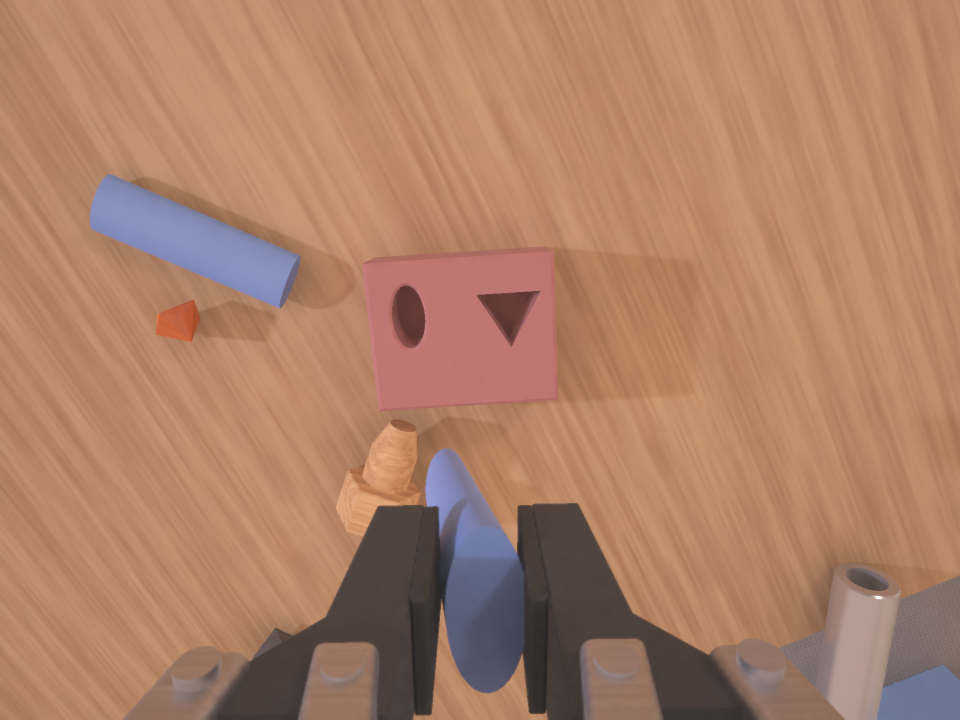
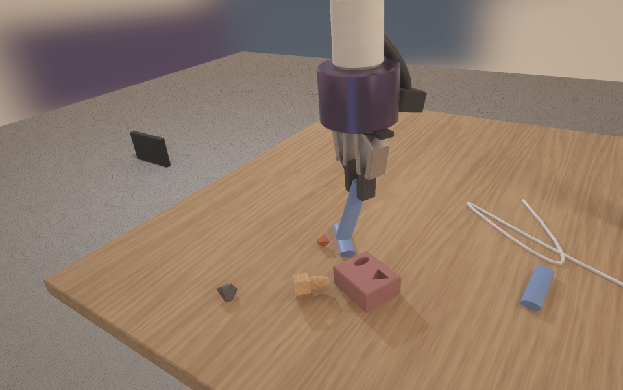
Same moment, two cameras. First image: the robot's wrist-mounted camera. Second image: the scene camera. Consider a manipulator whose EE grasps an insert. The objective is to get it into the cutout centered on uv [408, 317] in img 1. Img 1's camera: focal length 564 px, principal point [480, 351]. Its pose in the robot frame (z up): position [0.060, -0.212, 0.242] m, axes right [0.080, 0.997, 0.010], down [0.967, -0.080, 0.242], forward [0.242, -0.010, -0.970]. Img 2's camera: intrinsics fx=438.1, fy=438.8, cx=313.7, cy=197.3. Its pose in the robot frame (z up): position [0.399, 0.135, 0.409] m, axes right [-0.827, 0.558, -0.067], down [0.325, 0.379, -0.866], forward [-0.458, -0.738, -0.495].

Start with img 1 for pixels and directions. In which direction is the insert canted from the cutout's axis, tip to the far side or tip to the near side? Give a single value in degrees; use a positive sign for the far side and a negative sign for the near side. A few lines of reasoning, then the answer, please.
Tip at [447, 490]
50 mm back along its center line: [465, 546]
If it were straight, that would be at [434, 612]
The difference has a component of 64.7 px to the near side
At about 4.47 px/mm, that's 64.7 / 4.47 = 14.5 mm
Its tail end leans asin(14.5 / 50) = 17° that way, so its tip points to the far side
Final answer: 17
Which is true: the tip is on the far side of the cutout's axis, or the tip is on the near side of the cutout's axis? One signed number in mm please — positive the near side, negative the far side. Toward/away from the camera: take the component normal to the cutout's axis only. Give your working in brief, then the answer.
Img 1: tip at [447, 490], cutout at [408, 317]
Img 2: tip at [343, 237], cutout at [361, 261]
Let g be the gap along the axis, d the offset away from img 1's camera, and s the offset to the right in img 1
s ≈ 27.0 mm
In img 1 it looks 35.9 mm out along the axis: 0.22 g + 0.93 d - 0.28 s = 35.9
In img 2 it looks 29.1 mm out along the axis: 0.79 g - 0.19 d - 0.59 s = 29.1
Solving: g = 64.6 mm, d = 31.5 mm
Final answer: -31.5
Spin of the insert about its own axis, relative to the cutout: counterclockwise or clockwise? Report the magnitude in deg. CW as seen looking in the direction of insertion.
clockwise, 3°
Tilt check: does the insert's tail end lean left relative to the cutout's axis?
no
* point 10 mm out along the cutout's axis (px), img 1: [405, 322]
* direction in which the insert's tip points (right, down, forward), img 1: [-0.13, 0.03, 0.99]
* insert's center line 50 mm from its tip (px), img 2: [354, 202]
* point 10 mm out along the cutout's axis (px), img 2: [361, 255]
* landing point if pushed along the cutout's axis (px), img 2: [345, 278]
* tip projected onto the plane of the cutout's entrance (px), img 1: [455, 411]
